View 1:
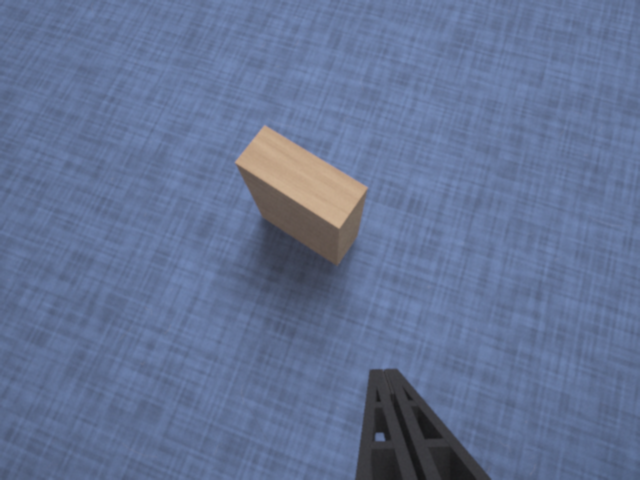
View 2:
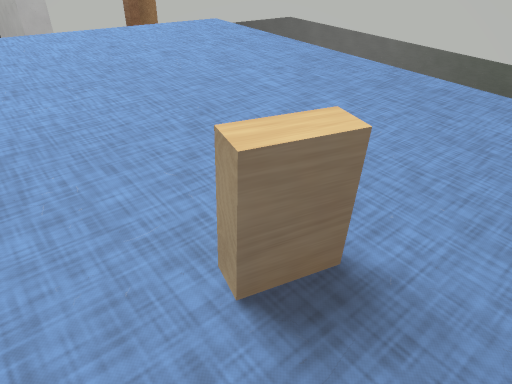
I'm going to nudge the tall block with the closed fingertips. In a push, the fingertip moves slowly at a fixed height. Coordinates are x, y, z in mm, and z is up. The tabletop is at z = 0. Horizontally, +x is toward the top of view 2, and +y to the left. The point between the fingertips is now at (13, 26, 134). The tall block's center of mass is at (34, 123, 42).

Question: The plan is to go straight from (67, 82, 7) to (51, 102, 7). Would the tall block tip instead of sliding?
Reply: No.
